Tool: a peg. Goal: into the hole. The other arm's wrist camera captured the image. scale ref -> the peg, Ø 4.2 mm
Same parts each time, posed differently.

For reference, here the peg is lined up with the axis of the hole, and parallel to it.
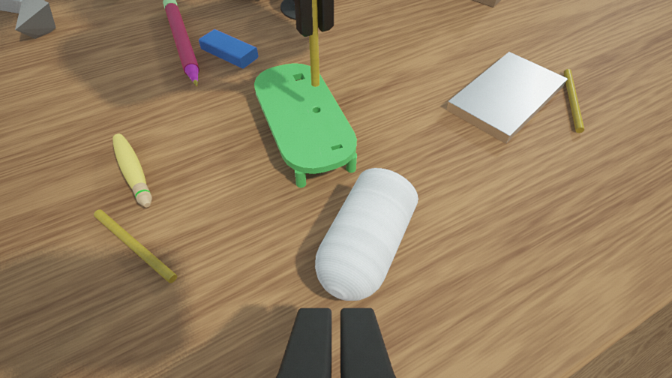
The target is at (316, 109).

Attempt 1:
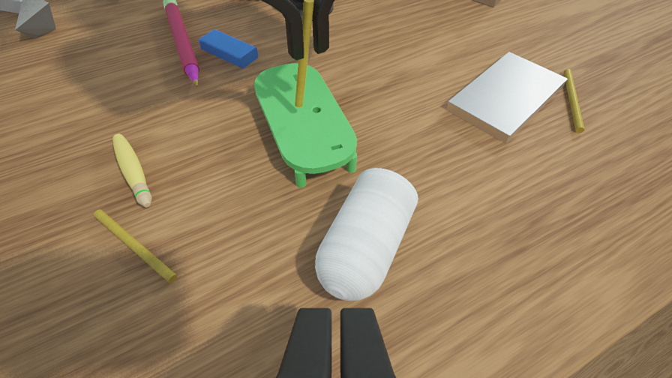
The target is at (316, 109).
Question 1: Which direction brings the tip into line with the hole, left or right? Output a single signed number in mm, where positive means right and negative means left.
9
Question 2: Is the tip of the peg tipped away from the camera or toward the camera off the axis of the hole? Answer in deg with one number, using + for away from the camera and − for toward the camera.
-3
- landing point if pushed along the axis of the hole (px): (299, 115)

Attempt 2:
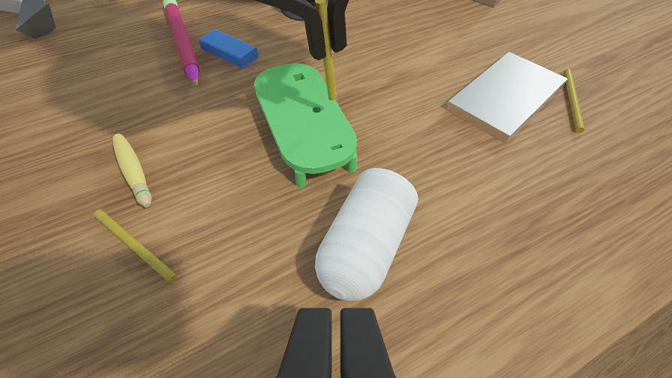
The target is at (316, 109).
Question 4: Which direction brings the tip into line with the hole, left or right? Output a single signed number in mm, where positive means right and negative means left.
-8
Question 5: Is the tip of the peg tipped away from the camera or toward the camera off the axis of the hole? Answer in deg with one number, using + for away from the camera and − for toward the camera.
7
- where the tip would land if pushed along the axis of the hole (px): (332, 115)

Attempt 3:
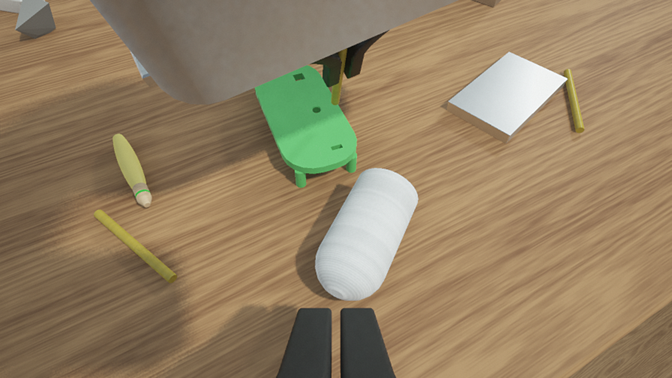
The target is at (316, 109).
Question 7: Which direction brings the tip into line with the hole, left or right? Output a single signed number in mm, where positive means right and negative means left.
-10
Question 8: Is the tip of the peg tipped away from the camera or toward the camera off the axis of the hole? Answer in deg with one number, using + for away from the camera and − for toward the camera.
26
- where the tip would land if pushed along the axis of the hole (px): (334, 114)

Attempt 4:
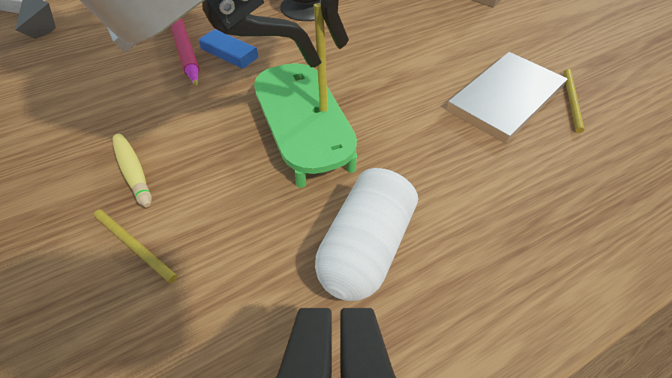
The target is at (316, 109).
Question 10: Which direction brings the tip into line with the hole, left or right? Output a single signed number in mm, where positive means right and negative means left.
-4
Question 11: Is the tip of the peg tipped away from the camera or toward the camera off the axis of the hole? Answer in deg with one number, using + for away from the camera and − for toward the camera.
-7
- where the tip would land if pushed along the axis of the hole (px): (323, 109)

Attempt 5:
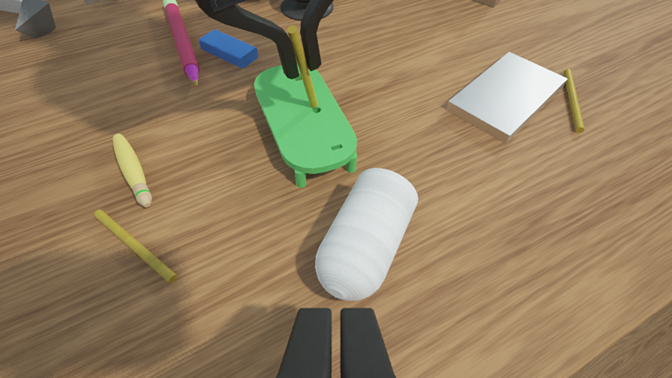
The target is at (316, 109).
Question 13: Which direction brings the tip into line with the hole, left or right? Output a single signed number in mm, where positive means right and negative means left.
1
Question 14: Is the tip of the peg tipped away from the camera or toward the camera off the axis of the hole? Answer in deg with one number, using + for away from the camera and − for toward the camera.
14
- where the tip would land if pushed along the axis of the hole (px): (314, 105)

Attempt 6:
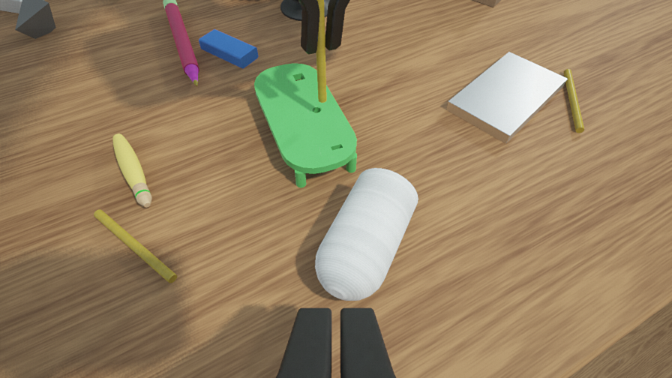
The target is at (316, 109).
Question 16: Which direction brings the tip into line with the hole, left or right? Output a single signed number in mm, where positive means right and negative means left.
-3
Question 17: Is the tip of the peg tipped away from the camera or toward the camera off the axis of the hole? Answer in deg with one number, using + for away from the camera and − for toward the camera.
-1
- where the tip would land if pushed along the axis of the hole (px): (322, 115)

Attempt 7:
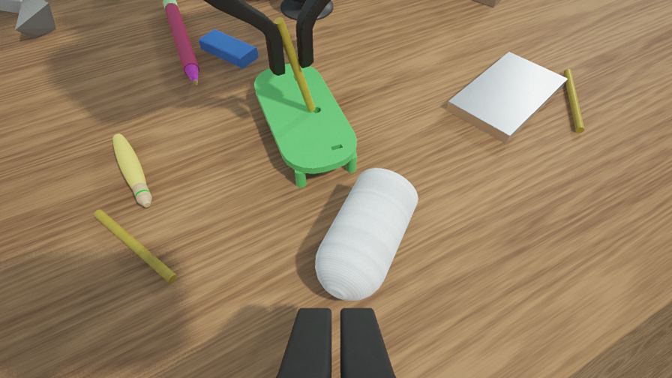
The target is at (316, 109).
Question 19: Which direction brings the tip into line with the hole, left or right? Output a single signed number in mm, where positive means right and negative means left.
3
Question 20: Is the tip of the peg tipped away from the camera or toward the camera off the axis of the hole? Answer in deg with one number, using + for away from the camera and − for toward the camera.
5
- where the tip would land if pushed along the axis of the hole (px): (311, 111)
